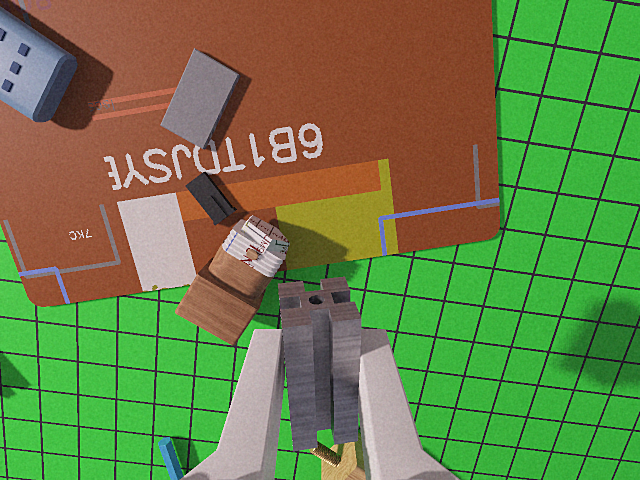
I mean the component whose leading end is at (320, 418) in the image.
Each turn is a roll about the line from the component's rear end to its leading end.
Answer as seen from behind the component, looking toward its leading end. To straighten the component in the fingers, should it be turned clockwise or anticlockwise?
clockwise
